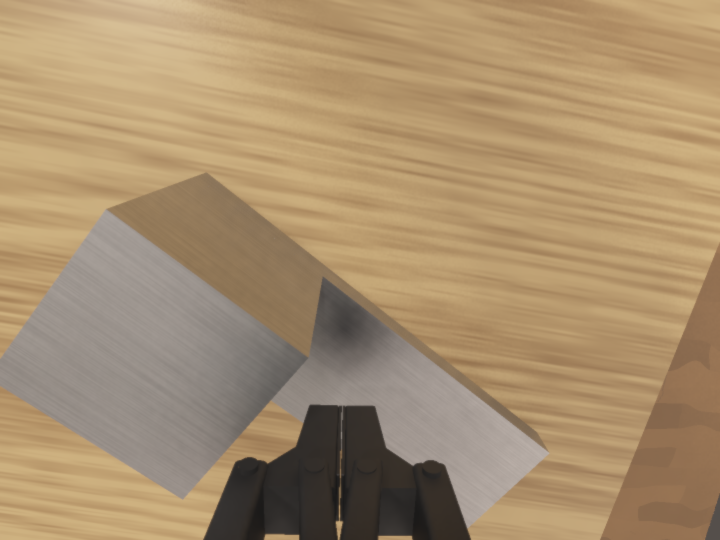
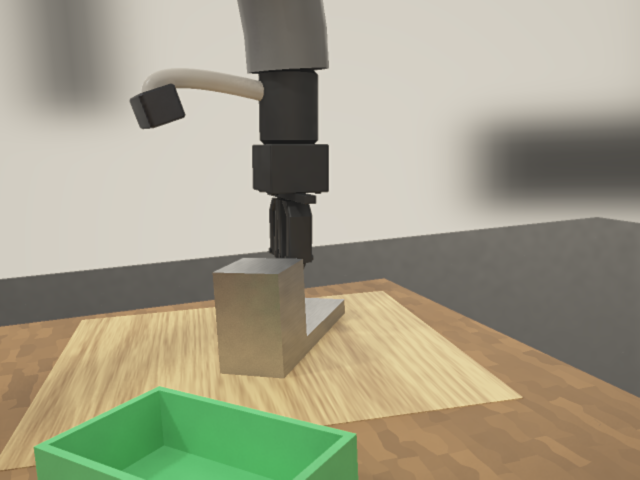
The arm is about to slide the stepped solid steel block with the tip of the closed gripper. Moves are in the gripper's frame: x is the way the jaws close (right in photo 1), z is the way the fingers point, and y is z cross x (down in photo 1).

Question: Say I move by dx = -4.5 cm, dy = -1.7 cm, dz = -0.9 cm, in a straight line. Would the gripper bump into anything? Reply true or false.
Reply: true
